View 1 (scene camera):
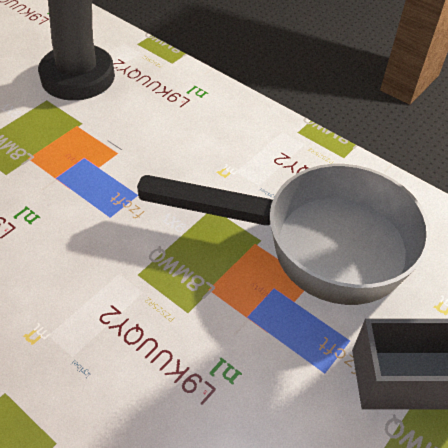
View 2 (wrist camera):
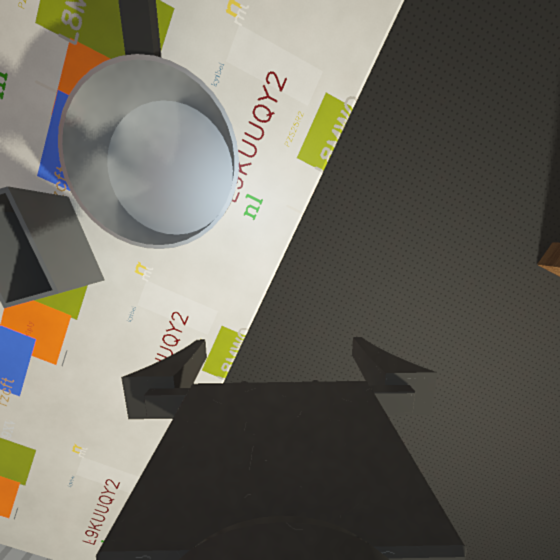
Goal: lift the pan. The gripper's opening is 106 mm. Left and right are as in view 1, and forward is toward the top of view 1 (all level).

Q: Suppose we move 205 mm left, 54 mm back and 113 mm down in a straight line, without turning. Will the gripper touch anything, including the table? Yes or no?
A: Yes
